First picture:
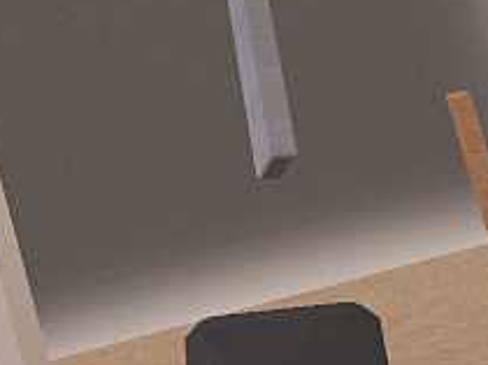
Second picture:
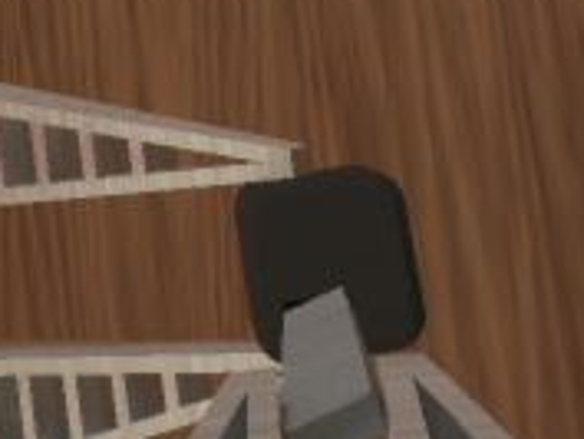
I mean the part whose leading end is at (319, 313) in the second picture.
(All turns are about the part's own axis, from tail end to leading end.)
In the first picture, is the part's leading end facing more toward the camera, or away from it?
toward
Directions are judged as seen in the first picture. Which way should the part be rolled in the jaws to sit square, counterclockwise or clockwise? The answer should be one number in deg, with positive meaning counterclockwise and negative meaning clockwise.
+18
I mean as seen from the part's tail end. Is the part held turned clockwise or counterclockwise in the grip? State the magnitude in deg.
counterclockwise, 18°
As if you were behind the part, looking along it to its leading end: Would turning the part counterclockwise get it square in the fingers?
no
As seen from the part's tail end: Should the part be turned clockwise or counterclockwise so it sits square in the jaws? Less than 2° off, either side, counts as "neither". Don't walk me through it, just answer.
clockwise
